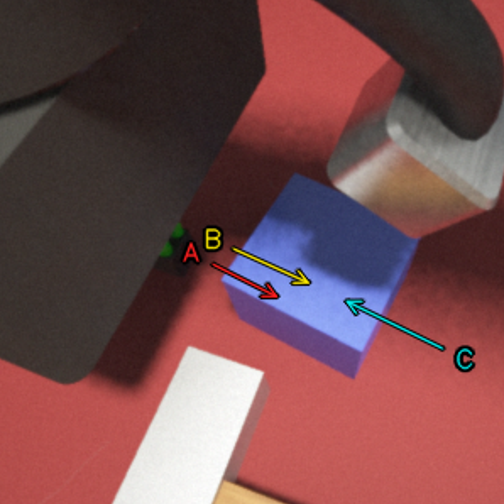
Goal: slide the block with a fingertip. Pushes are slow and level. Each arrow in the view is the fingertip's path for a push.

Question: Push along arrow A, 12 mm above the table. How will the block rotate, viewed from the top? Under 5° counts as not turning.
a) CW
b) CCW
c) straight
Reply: b
